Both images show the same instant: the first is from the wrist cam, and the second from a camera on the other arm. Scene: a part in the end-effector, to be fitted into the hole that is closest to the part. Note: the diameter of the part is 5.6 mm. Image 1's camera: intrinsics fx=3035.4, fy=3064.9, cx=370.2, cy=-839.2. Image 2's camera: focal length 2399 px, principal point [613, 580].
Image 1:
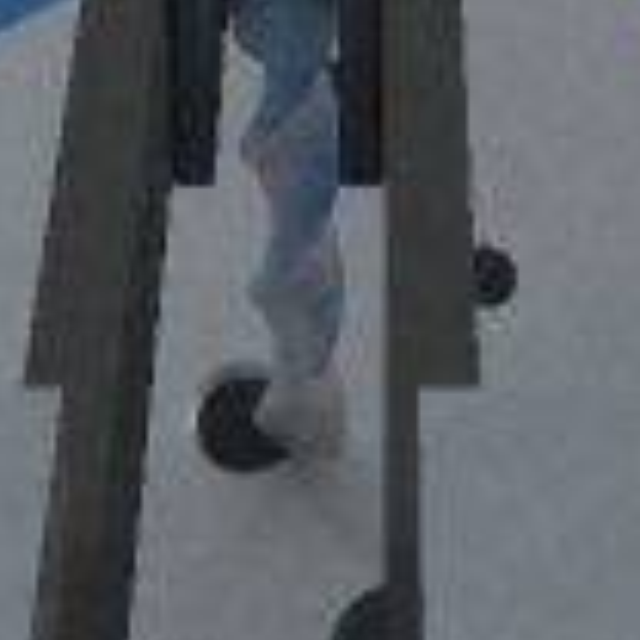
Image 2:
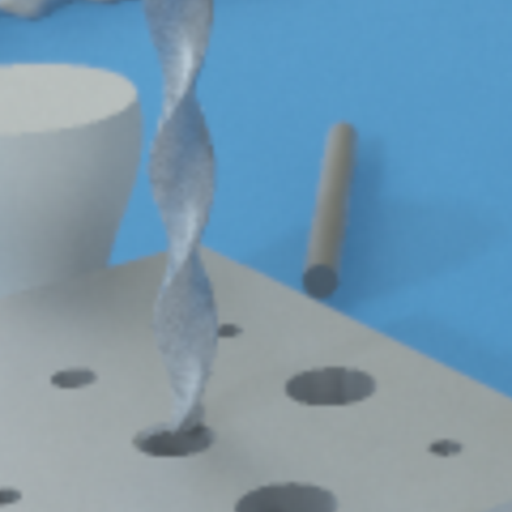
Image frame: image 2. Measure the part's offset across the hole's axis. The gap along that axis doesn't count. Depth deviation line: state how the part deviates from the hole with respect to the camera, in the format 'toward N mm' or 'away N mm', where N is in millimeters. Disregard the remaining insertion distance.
away 3.1 mm

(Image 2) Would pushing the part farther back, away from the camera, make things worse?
Yes
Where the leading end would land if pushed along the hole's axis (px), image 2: [187, 423]
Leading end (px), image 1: [299, 432]
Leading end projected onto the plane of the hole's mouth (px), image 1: [299, 435]
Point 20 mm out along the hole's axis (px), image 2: [156, 221]
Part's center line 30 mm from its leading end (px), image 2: [180, 89]
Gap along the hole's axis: 0.2 mm
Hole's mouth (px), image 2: [174, 439]
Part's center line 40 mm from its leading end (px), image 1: [286, 36]

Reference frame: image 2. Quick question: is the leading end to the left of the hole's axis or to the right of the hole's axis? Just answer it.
Right

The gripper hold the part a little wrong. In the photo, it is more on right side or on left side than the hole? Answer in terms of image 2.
Right side
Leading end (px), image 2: [187, 420]
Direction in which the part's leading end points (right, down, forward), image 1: [0.00, 0.76, 0.65]
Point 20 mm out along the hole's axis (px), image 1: [238, 216]

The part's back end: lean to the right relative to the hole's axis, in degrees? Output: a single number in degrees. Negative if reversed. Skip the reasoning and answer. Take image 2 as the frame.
3

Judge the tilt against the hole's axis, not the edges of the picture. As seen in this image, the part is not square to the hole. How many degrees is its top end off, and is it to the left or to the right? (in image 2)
3 degrees, to the right
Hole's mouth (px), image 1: [247, 417]

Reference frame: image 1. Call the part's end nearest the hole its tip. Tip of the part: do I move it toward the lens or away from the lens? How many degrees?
Toward the lens, 3°

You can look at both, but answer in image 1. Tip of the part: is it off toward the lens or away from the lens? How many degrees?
Away from the lens, 3°
